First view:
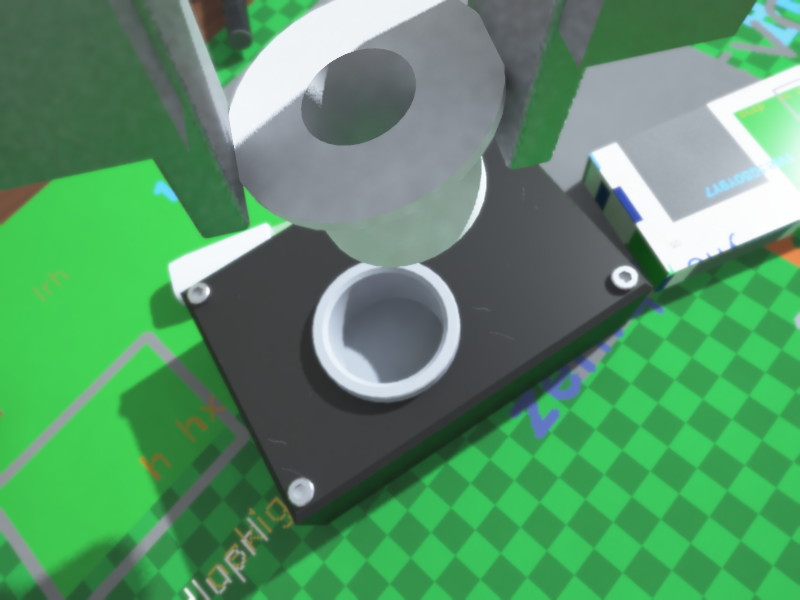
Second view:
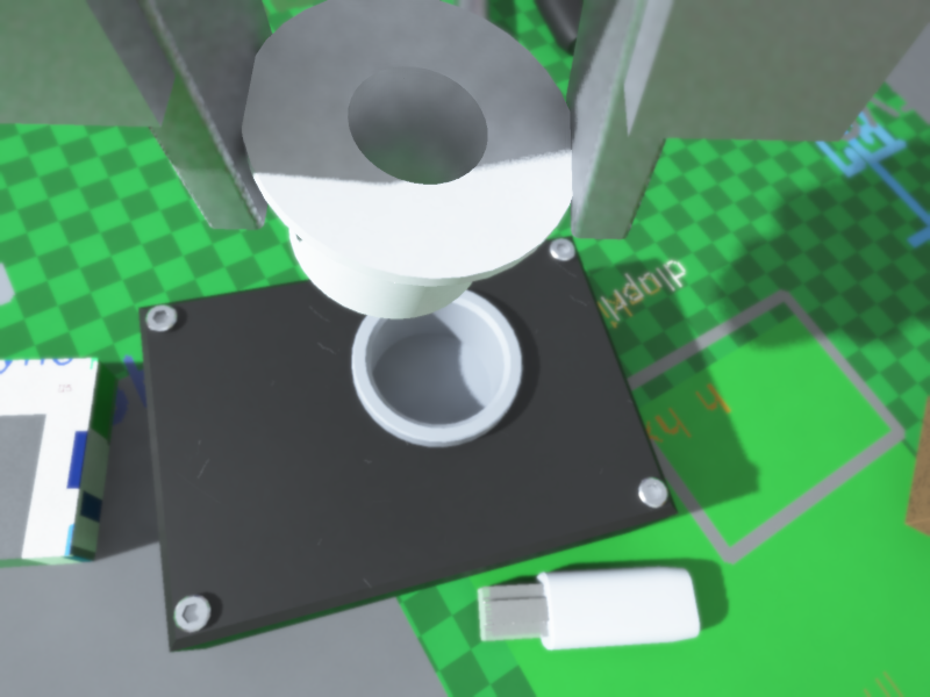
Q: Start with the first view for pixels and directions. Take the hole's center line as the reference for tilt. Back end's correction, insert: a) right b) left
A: a

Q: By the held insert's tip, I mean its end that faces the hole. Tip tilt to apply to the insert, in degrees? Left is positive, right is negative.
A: +7°

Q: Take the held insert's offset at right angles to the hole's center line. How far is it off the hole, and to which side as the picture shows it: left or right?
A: 12 mm to the right

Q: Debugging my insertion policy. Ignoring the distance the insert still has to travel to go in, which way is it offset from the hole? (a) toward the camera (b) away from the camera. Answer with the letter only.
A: b

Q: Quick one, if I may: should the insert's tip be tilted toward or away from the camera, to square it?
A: Away
